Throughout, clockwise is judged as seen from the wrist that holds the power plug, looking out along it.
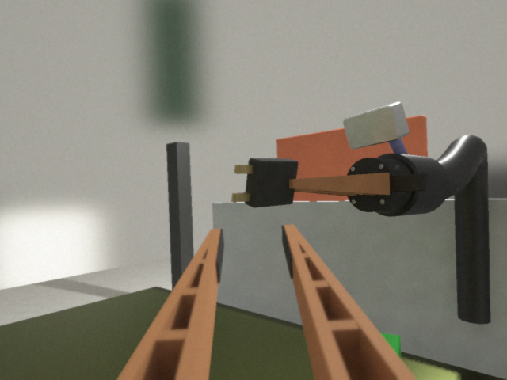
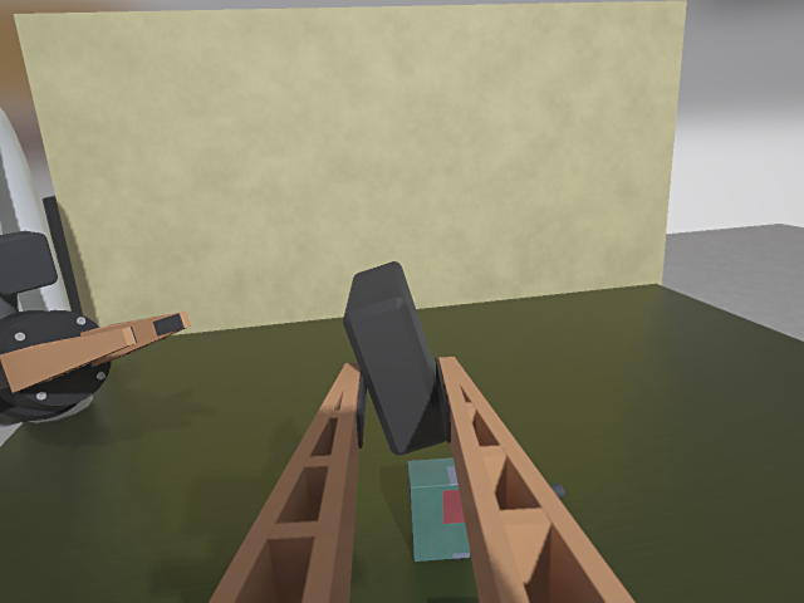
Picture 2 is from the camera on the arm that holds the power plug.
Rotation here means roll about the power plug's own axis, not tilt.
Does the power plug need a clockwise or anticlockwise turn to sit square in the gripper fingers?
clockwise
